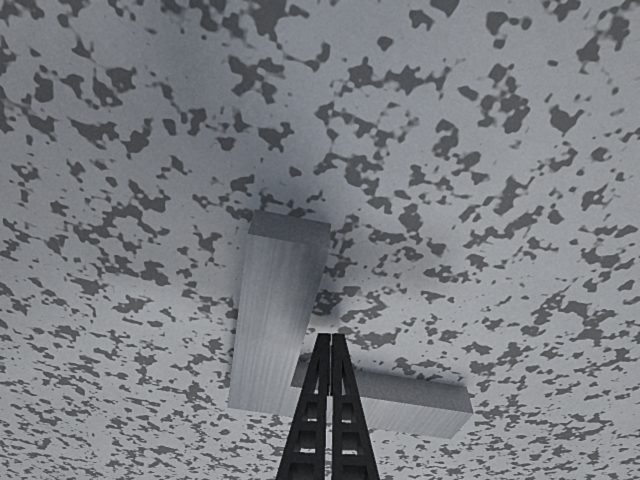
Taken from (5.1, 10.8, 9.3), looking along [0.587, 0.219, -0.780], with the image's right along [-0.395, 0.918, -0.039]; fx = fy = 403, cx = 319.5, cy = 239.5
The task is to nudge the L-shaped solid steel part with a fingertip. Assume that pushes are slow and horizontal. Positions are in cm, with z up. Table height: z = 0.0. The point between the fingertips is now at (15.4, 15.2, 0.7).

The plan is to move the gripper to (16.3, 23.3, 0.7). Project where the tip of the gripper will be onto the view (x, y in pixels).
(504, 409)

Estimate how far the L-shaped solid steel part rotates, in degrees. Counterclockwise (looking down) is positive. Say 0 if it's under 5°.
0
